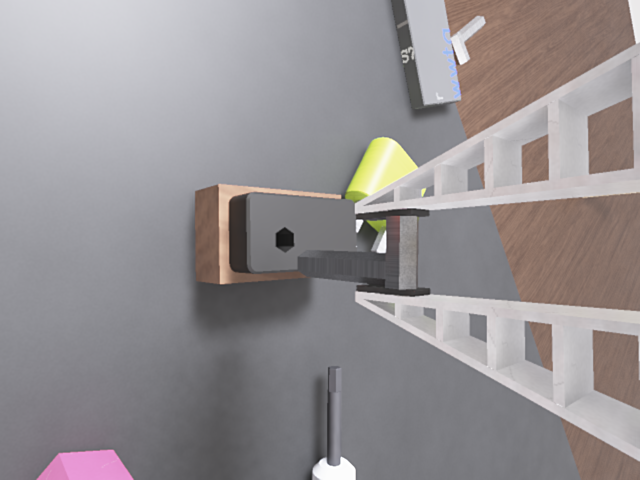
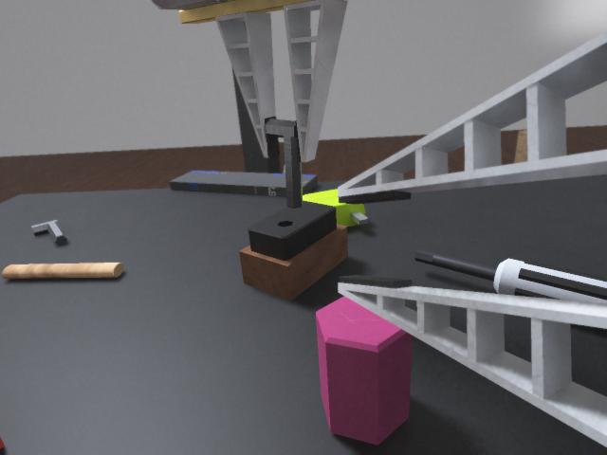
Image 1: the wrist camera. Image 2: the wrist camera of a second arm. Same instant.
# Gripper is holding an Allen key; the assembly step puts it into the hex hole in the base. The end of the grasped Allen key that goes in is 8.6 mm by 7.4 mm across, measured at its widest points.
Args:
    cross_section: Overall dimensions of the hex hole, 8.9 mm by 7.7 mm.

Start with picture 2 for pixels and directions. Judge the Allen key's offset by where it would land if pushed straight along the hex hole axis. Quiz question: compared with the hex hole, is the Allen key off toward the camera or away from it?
Toward it
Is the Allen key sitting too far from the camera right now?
No
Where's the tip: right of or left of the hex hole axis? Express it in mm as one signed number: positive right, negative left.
5.9
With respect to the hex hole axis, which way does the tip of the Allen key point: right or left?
Left
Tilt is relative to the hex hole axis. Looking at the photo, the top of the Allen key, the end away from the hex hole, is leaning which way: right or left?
right
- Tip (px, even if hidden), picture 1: (305, 263)
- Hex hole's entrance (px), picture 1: (284, 239)
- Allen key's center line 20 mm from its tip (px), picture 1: (350, 266)
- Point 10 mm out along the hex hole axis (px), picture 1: (302, 239)
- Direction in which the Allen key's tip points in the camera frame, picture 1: [-0.65, 0.00, 0.76]
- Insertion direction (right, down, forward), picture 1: [-0.64, 0.03, 0.77]
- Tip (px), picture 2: (295, 205)
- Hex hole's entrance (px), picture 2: (285, 223)
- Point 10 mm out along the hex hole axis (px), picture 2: (283, 206)
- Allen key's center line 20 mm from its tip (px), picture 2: (293, 167)
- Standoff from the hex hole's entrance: 11.4 mm
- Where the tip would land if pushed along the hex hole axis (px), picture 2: (296, 226)
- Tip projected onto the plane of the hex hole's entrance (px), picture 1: (285, 262)
